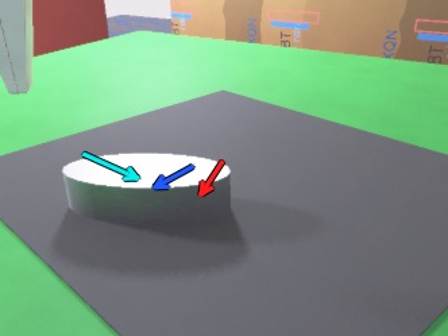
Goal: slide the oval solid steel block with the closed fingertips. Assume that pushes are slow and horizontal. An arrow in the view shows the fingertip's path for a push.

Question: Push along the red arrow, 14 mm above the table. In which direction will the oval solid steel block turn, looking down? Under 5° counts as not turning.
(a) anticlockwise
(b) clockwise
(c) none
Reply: b
